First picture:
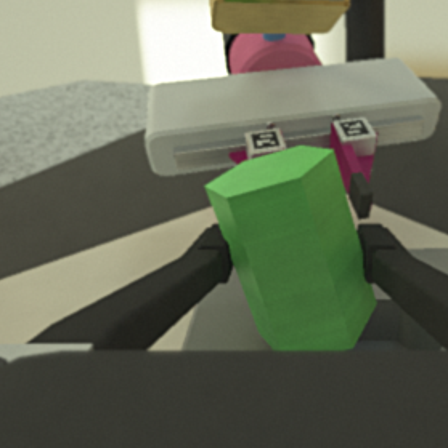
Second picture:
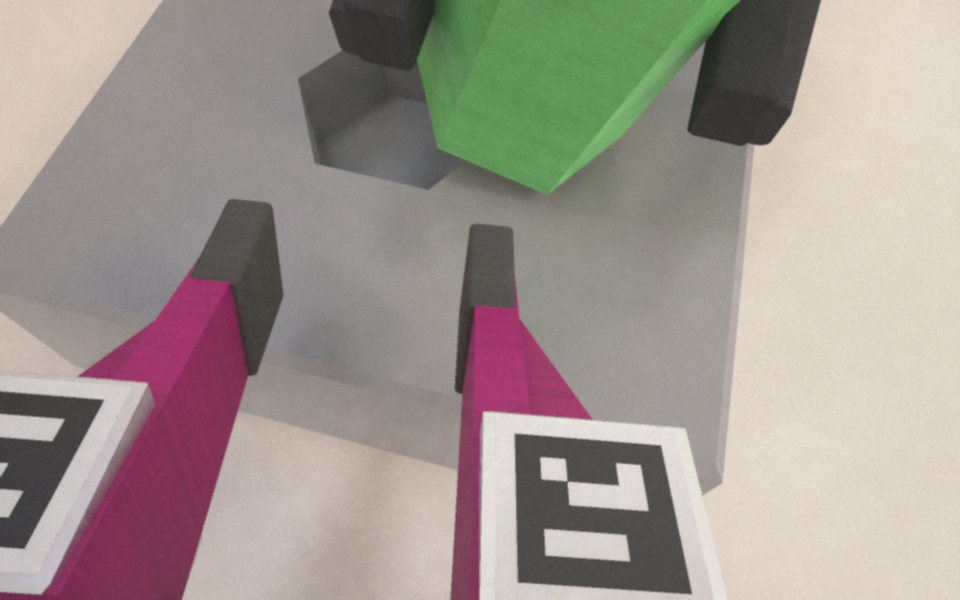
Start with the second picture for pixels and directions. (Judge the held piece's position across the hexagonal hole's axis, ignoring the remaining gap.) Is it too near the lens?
Yes
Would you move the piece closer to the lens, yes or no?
No
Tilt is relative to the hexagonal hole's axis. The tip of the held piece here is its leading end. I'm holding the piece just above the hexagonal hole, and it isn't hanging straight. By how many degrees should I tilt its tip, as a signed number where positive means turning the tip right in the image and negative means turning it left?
14.6°
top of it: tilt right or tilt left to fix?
left
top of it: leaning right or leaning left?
right
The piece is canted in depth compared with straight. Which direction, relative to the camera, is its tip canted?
Away from the camera
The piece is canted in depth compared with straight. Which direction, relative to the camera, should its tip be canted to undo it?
Toward the camera
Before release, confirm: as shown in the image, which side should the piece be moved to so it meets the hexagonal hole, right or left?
Left
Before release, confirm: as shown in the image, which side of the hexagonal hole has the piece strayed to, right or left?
Right
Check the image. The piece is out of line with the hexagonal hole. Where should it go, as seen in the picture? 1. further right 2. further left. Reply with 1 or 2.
2
